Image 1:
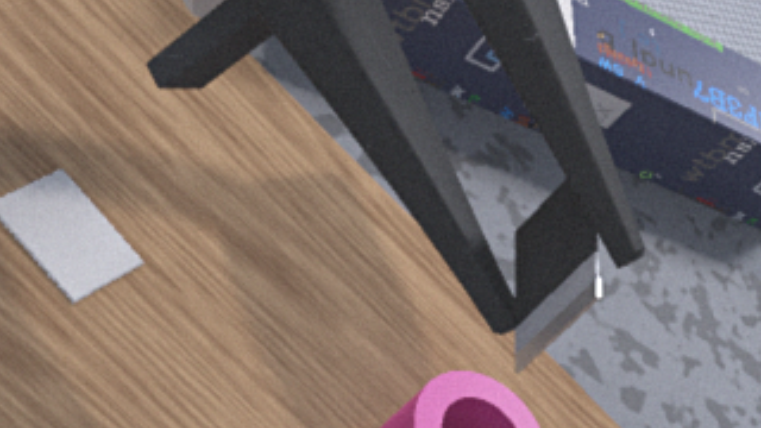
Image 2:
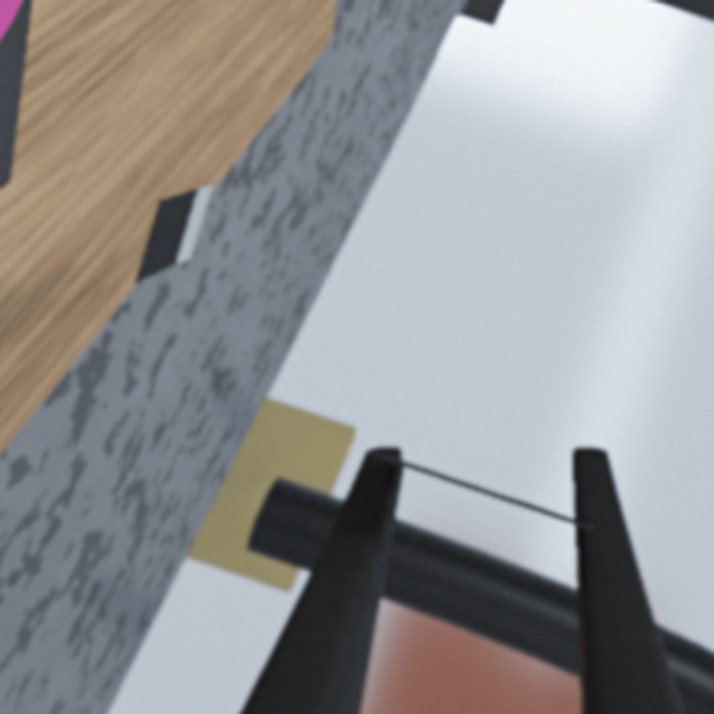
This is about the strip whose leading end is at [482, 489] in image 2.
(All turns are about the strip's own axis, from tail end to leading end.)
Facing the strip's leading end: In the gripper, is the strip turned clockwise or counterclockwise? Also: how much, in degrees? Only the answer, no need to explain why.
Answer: Counterclockwise, 17°

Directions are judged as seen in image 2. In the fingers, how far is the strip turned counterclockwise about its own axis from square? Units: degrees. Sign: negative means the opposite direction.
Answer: -17

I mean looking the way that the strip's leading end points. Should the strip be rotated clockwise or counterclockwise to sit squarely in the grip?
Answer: Counterclockwise

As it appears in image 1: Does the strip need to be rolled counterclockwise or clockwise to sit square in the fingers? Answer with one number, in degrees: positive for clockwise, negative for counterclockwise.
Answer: +17
